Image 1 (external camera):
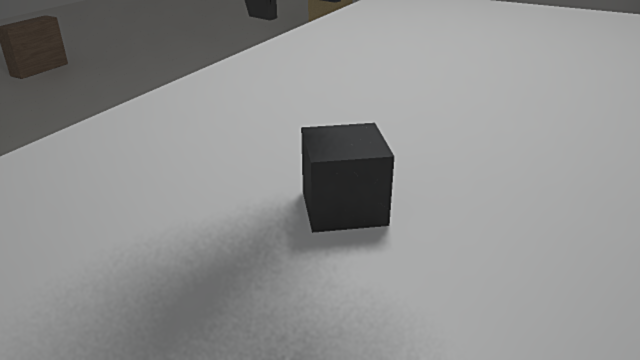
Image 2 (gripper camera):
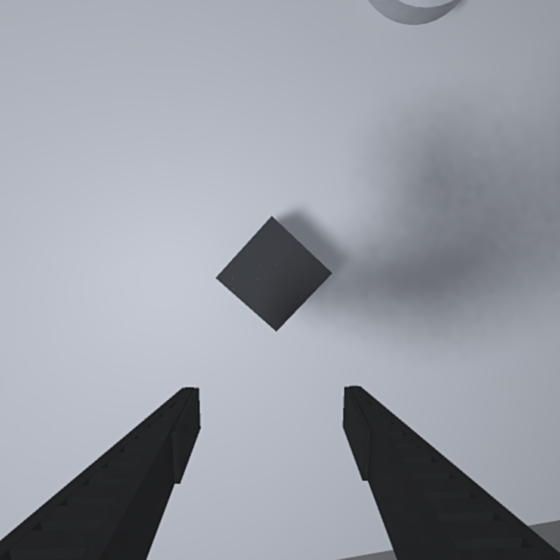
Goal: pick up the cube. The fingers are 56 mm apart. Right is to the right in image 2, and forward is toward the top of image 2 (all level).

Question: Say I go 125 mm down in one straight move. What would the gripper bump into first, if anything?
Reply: Nothing
